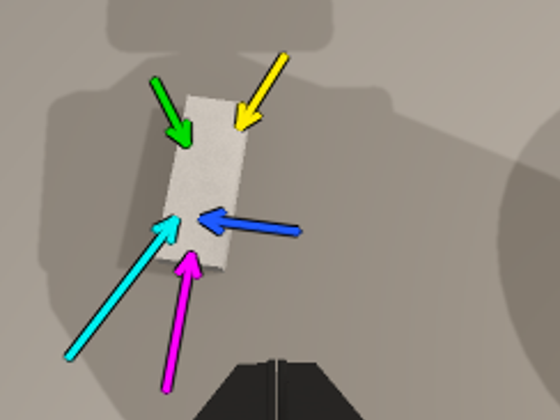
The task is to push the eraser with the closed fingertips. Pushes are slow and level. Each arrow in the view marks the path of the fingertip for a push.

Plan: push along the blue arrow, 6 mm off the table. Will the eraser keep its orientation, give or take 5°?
No
